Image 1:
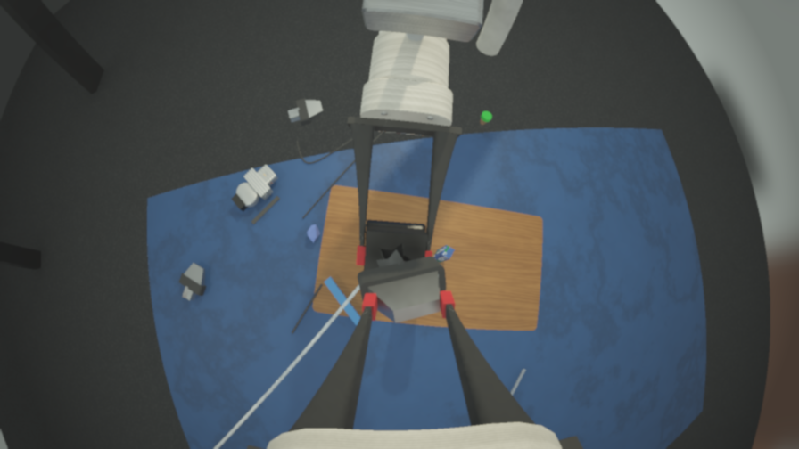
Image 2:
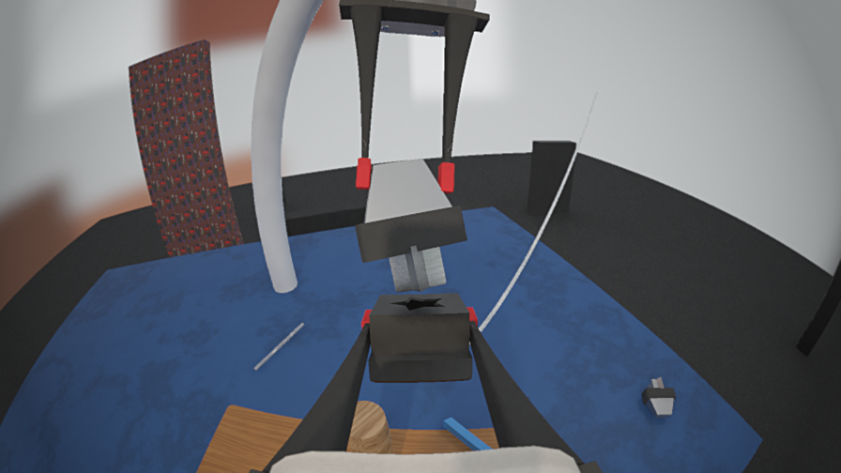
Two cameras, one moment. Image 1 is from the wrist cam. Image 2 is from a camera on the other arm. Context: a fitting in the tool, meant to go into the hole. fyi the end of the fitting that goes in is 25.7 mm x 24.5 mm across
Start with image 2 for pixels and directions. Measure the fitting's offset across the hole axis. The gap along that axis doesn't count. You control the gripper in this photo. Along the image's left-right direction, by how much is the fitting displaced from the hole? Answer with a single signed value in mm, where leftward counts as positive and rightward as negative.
-1.5 mm

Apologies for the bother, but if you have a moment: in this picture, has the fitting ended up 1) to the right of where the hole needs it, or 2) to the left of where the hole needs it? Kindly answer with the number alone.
1

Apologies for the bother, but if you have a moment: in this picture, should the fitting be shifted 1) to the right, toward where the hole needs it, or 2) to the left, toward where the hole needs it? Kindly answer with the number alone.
2

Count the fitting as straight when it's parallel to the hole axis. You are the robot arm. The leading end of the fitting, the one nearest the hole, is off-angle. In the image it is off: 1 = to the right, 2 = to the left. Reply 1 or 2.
1

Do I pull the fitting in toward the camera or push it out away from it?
Pull it in toward the camera, 1.5 mm.

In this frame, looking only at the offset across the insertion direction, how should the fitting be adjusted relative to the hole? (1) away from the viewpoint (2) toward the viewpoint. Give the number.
2
